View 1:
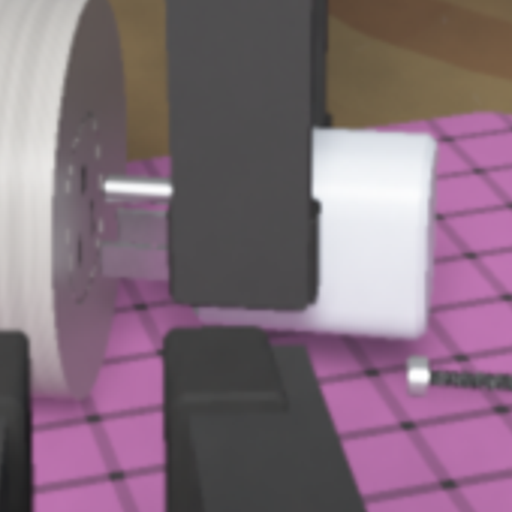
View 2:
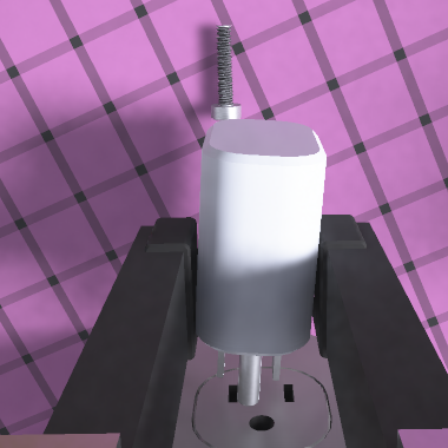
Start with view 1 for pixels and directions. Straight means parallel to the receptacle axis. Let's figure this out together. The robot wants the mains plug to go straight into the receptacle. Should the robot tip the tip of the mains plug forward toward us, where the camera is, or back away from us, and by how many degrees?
Forward toward us, 4 degrees.
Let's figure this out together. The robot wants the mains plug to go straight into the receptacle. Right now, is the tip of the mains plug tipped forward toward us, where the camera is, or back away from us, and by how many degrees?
Back away from us, 4 degrees.
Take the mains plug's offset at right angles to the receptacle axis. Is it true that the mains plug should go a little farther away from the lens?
No
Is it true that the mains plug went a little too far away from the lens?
Yes
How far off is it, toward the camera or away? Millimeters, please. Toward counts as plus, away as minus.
-4.0 mm
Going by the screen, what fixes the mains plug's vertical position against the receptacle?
Bring it higher
